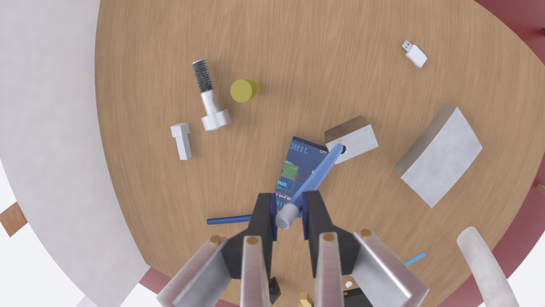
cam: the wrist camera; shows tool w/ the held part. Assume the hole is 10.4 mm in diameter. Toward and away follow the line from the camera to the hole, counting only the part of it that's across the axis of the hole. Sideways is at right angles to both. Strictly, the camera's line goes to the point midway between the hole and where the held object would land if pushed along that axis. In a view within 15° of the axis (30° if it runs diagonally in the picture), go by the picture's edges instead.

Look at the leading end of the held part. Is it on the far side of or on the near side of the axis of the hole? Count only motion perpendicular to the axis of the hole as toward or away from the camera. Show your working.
Leading end at [342, 142], hole at [341, 149]
Gap along the axis ≈ 2.6 mm
Pushed straight in, it lands at [342, 141]
Its miss has a component of 7.2 px to the near side
Scale that way ≈ 0.89 px/mm
Offset = 7.2 / 0.89 = 8.1 mm
Answer: Near side
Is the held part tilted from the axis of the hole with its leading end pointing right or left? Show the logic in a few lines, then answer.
Leading end at [342, 142]
50 mm back along its center line: [328, 161]
If it were straight, that would be at [349, 163]
The difference has a component of 19.2 px left
At about 1.22 px/mm, that's 19.2 / 1.22 = 15.7 mm
Its tail end leans asin(15.7 / 50) = 18° that way, so its leading end points right
Answer: Right
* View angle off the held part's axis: 23°
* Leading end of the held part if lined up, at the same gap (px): [341, 150]
